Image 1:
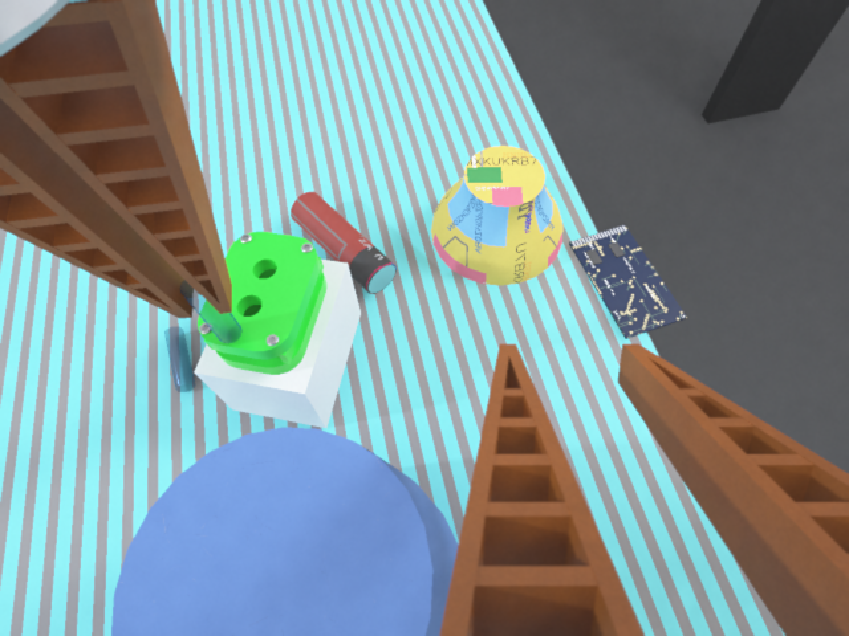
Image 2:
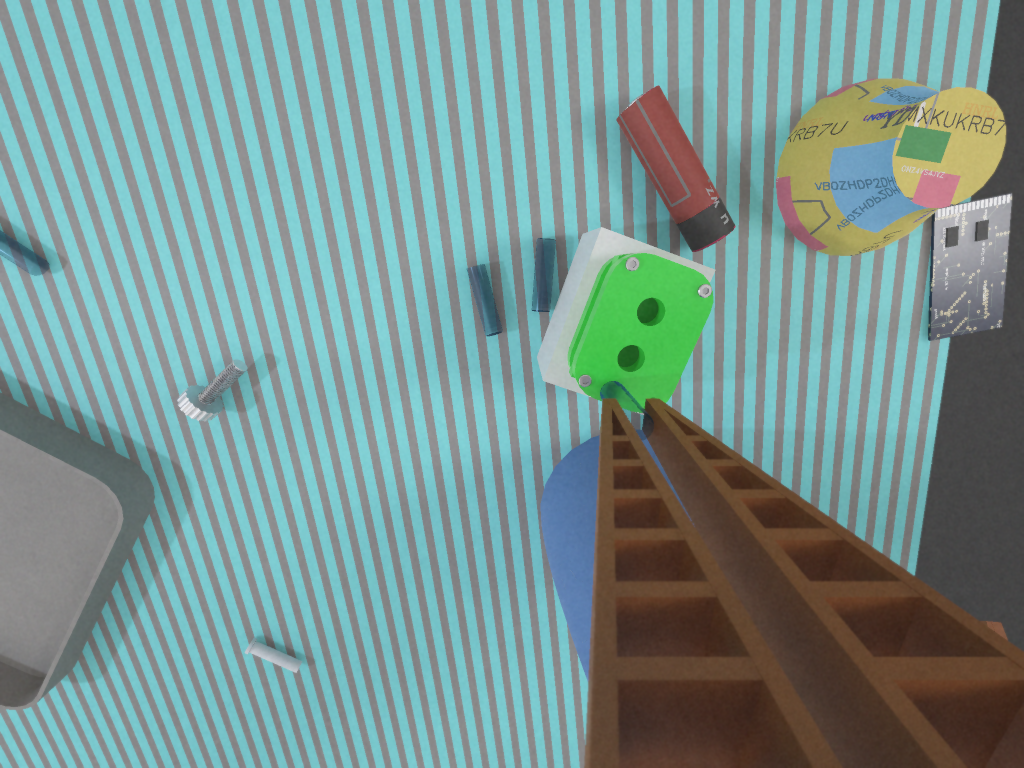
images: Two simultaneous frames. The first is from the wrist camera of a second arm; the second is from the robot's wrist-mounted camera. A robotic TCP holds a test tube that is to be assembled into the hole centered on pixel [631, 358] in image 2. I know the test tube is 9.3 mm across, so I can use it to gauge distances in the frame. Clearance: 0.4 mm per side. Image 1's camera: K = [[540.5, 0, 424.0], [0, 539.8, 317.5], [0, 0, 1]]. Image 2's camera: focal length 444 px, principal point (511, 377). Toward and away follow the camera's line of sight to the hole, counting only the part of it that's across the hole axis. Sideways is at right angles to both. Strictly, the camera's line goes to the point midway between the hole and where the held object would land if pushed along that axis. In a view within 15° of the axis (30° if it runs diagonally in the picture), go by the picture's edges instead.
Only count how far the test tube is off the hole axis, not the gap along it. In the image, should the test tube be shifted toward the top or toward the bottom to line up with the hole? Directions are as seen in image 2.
Toward the top
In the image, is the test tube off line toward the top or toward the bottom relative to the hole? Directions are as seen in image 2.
Toward the bottom
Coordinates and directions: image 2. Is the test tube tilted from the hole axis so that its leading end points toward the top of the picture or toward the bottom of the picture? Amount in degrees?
0 deg
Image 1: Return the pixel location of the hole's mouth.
(249, 305)
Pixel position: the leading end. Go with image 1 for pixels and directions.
(230, 333)
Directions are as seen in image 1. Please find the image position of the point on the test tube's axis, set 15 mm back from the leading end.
(216, 314)
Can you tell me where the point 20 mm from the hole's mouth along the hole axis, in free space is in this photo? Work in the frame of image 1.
(232, 278)
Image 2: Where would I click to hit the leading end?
(612, 392)
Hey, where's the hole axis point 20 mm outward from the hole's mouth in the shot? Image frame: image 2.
(647, 372)
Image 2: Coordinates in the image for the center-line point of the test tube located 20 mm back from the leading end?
(625, 410)
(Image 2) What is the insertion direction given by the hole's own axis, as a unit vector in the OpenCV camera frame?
[0.00, -0.26, 0.97]
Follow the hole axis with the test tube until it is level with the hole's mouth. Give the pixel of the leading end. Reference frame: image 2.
(611, 391)
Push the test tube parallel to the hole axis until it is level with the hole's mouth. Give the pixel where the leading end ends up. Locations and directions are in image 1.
(232, 335)
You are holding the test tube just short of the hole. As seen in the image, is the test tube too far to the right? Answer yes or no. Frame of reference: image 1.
No
